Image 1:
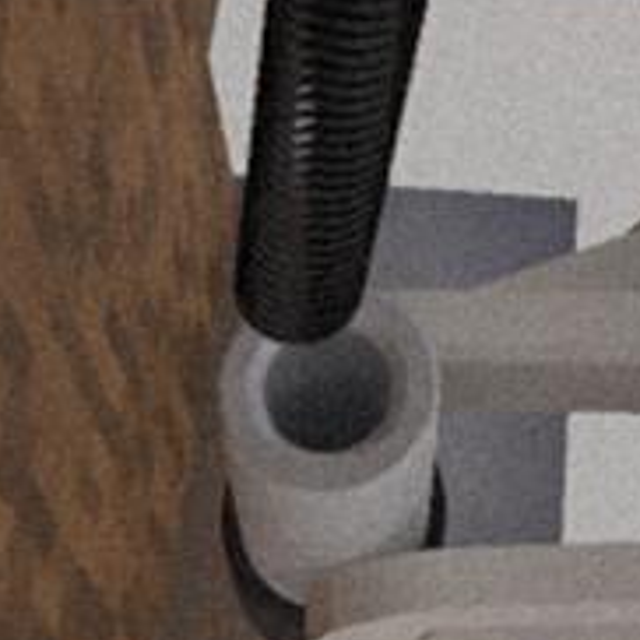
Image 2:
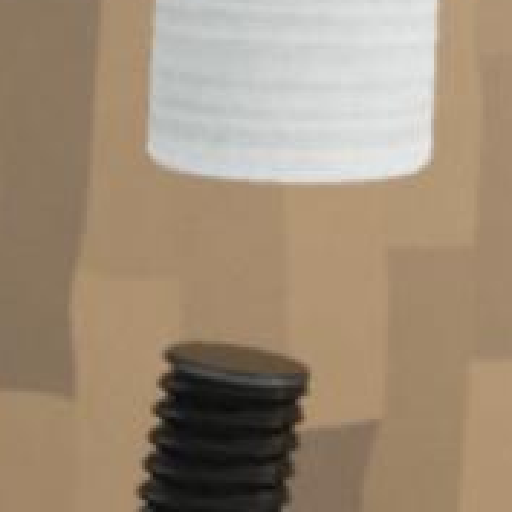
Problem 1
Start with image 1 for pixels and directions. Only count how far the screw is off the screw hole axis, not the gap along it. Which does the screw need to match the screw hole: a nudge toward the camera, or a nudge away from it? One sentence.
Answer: It needs a nudge toward the camera.
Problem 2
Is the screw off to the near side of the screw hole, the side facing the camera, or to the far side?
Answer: far
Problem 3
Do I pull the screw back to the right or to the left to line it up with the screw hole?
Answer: right
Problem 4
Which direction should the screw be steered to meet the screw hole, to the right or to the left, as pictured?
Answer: It should be steered to the right.
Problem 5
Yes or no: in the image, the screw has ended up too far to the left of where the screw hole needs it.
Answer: Yes
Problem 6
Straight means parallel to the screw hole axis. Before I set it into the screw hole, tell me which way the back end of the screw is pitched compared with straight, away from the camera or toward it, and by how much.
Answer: Away from the camera by 7°
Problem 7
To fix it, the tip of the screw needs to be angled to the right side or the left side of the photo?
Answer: It needs to be angled to the right side.
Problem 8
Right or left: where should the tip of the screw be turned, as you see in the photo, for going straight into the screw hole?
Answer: right
